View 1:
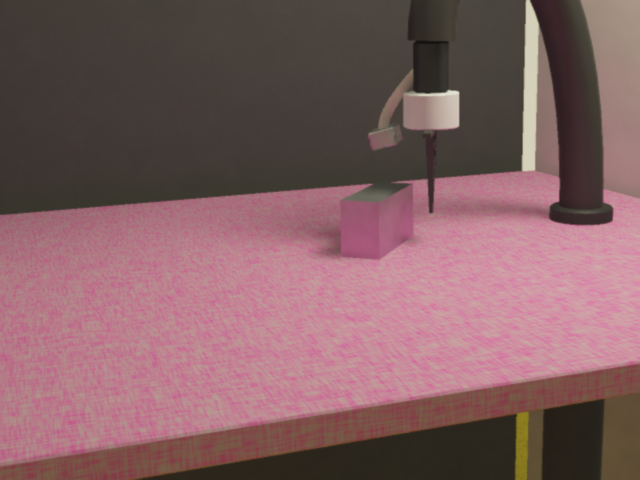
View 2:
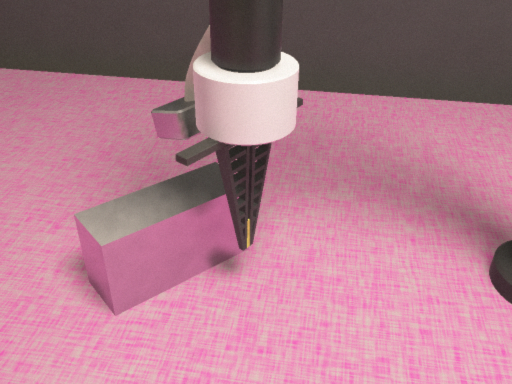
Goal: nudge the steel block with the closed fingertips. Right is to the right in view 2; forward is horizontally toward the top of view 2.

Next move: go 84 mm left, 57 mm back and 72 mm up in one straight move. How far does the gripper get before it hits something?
All the way
